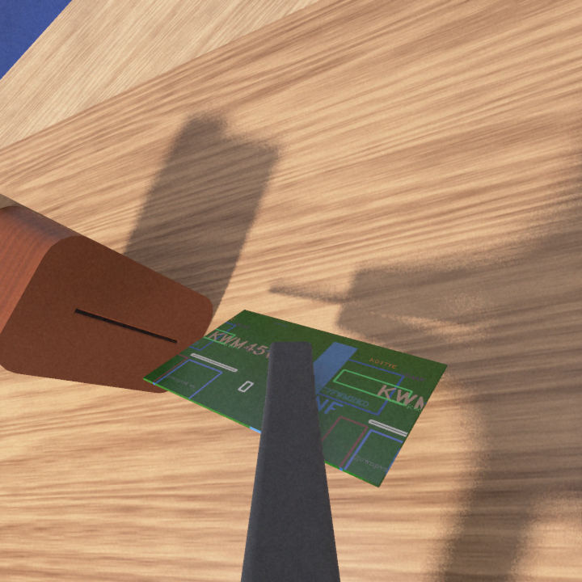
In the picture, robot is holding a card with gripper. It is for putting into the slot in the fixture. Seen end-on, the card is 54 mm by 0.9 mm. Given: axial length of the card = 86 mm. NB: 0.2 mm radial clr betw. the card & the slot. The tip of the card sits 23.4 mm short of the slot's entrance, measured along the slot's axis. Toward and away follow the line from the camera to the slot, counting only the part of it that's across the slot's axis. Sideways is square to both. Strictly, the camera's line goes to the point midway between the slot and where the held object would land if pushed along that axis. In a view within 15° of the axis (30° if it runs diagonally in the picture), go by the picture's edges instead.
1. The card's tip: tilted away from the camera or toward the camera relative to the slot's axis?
Away

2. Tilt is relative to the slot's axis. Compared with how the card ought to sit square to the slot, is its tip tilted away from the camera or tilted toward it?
Away from the camera

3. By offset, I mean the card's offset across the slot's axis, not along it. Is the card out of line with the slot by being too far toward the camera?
No

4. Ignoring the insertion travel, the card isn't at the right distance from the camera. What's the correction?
Bring it closer to the camera.

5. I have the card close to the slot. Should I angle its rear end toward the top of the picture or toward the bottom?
Bottom

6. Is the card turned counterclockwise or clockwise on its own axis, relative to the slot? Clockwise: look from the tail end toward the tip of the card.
Counterclockwise
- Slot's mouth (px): (134, 328)
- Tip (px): (199, 340)
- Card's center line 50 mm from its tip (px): (309, 378)
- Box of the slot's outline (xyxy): [77, 309, 177, 343]
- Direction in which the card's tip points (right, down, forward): [-0.83, -0.19, 0.53]
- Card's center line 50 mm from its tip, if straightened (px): (306, 399)
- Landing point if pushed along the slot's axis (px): (159, 318)
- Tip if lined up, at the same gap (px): (174, 353)
